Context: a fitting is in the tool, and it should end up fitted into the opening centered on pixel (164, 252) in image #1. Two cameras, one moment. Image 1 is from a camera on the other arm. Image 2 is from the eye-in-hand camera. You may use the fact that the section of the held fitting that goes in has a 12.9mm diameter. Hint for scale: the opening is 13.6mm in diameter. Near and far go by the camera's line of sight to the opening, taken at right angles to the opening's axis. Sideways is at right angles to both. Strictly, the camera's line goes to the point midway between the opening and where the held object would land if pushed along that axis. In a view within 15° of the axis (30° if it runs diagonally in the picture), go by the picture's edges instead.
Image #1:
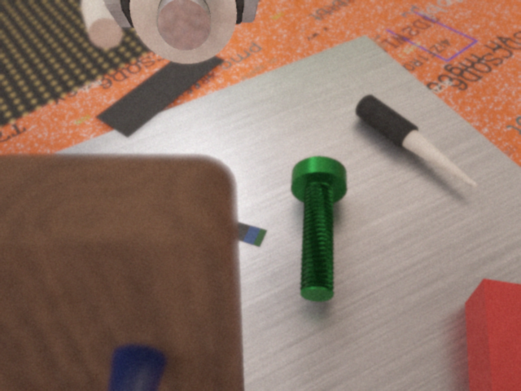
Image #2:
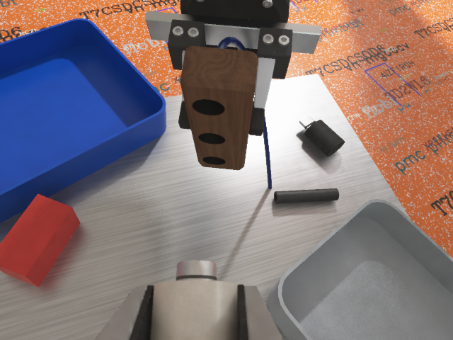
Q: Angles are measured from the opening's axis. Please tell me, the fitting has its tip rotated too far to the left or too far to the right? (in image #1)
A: Too far to the right.
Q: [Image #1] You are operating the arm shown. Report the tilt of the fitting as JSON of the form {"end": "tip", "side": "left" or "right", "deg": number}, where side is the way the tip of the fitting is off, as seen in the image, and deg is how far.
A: {"end": "tip", "side": "right", "deg": 8}
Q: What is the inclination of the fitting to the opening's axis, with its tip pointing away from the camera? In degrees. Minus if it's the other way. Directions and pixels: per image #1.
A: 3
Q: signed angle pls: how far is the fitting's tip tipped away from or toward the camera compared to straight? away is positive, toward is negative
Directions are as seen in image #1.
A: +3°
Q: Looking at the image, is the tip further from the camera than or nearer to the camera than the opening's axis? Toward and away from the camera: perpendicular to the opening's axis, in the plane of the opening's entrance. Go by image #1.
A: nearer
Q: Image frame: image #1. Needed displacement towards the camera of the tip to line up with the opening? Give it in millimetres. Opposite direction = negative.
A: -9
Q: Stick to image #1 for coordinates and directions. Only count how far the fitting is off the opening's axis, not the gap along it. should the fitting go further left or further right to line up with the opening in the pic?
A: further right
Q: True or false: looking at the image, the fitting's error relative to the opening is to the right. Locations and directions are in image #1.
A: False
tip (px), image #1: (184, 25)
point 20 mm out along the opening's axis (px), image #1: (184, 169)
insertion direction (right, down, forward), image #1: [0.00, 0.63, -0.78]
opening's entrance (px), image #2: (208, 107)
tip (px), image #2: (196, 263)
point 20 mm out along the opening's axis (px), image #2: (202, 152)
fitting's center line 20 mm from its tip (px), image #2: (195, 331)
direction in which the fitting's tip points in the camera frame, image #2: [-0.01, -0.91, 0.41]
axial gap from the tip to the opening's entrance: 63 mm
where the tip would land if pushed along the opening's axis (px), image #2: (218, 94)
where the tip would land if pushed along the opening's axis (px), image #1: (114, 185)
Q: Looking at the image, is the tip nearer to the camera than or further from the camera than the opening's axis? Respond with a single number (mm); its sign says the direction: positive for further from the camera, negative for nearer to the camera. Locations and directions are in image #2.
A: -12
